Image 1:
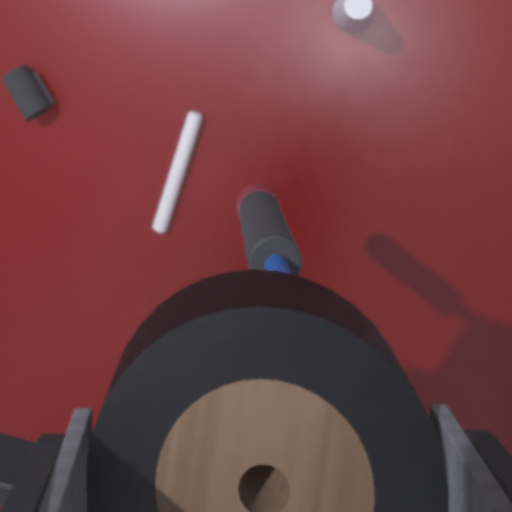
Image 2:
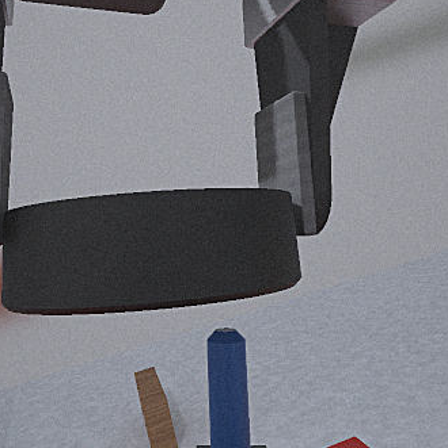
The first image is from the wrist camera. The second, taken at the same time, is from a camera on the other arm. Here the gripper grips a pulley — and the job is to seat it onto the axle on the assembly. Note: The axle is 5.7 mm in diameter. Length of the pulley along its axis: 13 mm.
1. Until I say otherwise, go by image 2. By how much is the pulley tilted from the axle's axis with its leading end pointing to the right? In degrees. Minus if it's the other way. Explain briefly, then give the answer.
Leading end at x=156, y=292
10 mm back along its center line: x=152, y=223
If it were straight, that would be at x=155, y=223
The difference has a component of 3.1 px to the left
At about 6.55 px/mm, that's 3.1 / 6.55 = 0.5 mm
Its tail end leans asin(0.5 / 10) = 3° that way, so its leading end points to the right
Answer: +3
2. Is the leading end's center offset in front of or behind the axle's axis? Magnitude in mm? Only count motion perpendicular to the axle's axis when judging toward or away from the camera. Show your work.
Image 2: leading end at x=156, y=292, axle at x=225, y=329
Image 1: leading end at x=258, y=420, axle at x=320, y=409
Let g be the gap along the axis, d the offset away from image 2's camera, and s the offset to the right in image 2
s ≈ -10.1 mm
In image 2 it looks 5.3 mm out along the axis: 0.98 g + 0.18 d + 0.01 s = 5.3
In image 1 it looks -0.9 mm out along the axis: 0.57 g - 0.69 d + 0.44 s = -0.9
Solving: g = 5.6 mm, d = -0.5 mm
Answer: 0.5 mm in front
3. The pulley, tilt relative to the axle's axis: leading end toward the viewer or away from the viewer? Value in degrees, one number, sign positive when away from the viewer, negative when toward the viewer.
-1
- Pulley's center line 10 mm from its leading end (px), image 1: x=262, y=473
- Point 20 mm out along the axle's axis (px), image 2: x=219, y=193
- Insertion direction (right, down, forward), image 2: [0.03, 0.98, -0.22]
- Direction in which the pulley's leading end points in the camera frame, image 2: [0.08, 0.97, -0.24]
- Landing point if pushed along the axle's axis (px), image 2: x=156, y=332
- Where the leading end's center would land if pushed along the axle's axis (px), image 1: x=254, y=394
